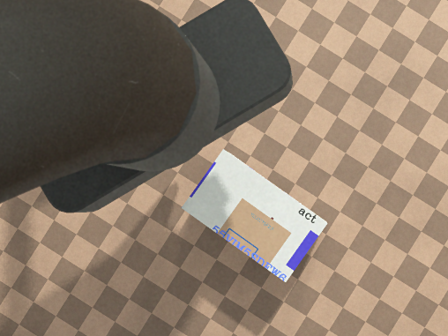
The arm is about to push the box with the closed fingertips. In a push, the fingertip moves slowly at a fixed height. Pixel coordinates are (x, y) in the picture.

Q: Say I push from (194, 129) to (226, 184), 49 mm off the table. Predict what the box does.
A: It slides along with almost no turn.
